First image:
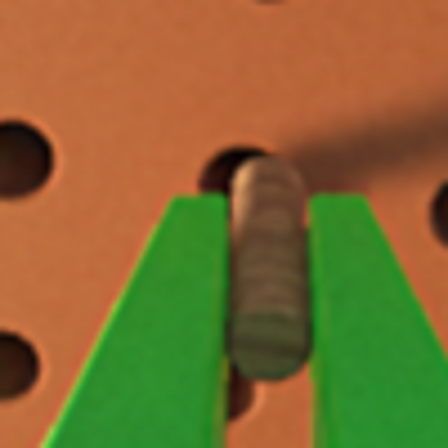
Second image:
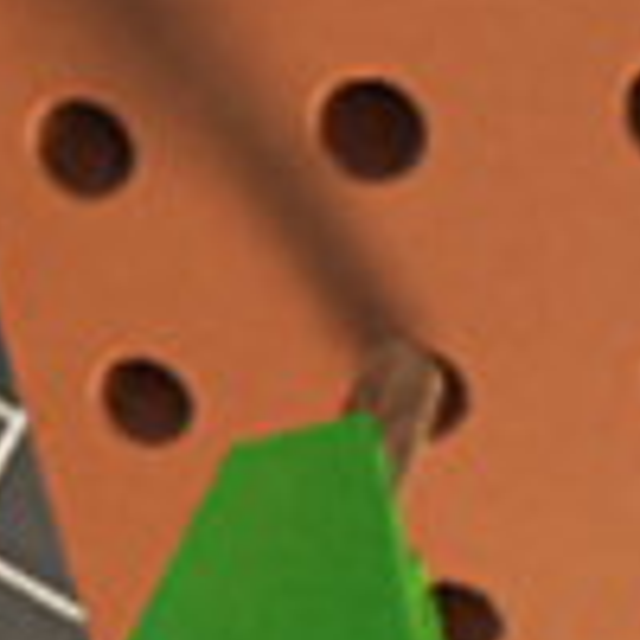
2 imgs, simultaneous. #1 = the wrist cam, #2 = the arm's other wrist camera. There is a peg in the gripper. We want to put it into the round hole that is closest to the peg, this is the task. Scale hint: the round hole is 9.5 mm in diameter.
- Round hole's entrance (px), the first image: x=244, y=185
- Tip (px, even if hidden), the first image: x=268, y=186
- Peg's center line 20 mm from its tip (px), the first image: x=268, y=251
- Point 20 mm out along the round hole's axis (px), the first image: x=241, y=249
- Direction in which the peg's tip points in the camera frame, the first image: [0.00, -0.38, 0.93]
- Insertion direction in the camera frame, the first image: [0.00, -0.38, 0.93]
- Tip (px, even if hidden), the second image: x=400, y=375
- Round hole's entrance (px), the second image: x=413, y=393
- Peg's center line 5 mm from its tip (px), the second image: x=389, y=404
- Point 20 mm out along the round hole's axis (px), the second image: x=369, y=520
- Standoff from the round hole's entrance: 1.2 mm
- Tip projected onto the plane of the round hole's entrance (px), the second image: x=402, y=368
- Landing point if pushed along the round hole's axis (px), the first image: x=268, y=183
